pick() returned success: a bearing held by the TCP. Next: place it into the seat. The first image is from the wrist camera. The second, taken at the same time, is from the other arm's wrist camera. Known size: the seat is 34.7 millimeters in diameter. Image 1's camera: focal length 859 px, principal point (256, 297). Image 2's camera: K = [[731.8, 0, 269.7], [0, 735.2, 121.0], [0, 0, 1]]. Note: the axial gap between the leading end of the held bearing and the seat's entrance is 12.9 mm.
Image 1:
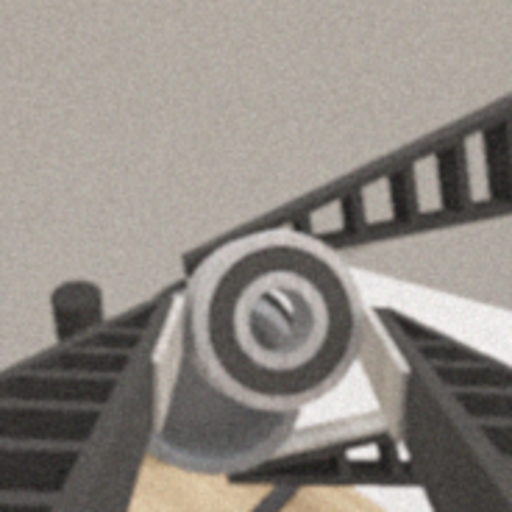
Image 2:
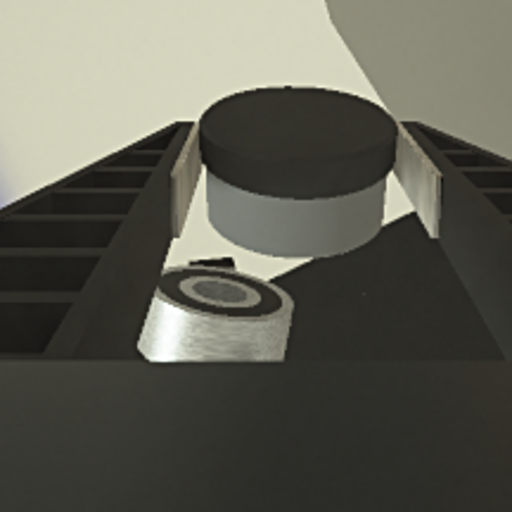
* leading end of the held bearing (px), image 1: (263, 319)
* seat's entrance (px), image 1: (212, 389)
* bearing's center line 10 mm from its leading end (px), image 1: (276, 320)
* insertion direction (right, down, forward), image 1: [-0.01, -0.21, 0.98]
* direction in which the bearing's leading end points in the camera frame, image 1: [-0.25, 0.00, 0.97]
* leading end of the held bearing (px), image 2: (220, 291)
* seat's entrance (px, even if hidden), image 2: (294, 211)
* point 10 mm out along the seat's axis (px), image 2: (293, 247)
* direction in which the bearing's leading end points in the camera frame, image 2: [0.18, -0.98, -0.10]
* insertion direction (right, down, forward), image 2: [0.02, -0.93, -0.37]
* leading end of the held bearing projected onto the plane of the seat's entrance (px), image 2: (219, 241)
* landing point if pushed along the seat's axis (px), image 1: (262, 305)
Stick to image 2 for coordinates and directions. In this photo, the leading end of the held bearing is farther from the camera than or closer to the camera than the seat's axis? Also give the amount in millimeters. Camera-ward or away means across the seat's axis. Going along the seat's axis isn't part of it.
closer, 14.1 mm
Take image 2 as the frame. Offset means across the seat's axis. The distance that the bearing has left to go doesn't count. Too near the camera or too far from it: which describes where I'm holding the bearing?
Too near the camera.
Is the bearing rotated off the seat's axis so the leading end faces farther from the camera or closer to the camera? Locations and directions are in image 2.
farther
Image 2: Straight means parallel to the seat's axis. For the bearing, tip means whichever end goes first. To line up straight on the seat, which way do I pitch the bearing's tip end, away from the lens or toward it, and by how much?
Toward the lens, 16.1°
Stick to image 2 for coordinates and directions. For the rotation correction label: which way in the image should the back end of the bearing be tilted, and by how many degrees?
Right, 9.5°
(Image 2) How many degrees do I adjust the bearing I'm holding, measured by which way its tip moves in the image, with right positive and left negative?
-9.5°
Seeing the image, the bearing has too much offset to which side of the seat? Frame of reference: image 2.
The left
